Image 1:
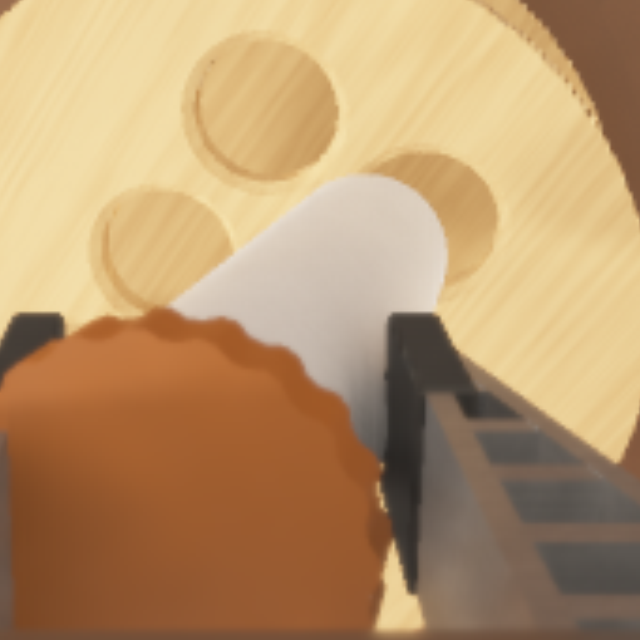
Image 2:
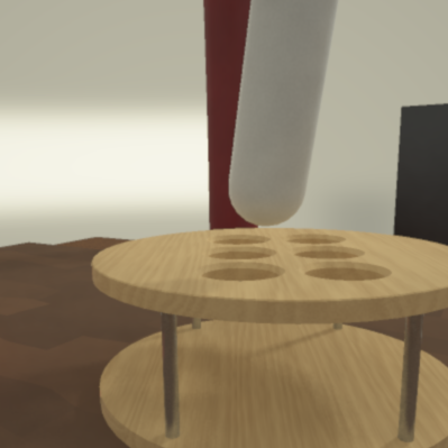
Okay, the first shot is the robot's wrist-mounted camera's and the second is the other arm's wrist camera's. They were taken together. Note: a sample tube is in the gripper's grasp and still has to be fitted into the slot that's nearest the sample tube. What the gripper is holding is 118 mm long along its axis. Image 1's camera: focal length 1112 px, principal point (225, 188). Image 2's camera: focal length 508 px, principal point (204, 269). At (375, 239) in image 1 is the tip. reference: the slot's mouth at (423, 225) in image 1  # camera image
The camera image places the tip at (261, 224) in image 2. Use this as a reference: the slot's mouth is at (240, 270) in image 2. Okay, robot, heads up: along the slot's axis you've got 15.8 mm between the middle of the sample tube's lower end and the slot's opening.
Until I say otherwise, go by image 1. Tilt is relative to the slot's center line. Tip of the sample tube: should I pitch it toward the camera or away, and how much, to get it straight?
Toward, 8°
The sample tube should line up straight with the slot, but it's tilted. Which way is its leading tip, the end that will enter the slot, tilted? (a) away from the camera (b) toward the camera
a
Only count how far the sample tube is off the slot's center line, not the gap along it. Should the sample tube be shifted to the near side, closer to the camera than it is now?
No
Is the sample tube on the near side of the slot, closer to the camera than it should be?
Yes
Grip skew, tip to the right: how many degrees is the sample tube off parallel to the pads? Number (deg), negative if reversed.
15
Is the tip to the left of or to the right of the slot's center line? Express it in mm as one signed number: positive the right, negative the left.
-7.7
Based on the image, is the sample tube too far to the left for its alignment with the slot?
Yes
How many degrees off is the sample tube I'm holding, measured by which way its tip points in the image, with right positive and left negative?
4°
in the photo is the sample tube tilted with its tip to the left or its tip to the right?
right
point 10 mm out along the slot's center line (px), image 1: (420, 244)
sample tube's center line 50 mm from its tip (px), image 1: (323, 312)
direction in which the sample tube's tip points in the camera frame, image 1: [0.26, -0.14, 0.95]
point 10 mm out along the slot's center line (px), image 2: (240, 242)
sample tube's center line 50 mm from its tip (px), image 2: (284, 70)
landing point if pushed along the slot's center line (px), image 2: (261, 269)
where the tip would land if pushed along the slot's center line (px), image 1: (382, 210)
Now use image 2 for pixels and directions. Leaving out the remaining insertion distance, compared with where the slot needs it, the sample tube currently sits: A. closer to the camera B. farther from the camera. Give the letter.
B
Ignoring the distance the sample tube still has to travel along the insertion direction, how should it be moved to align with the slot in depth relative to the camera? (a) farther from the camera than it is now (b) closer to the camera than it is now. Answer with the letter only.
b
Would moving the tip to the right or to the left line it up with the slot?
left
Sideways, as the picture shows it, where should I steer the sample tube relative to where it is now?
Further left
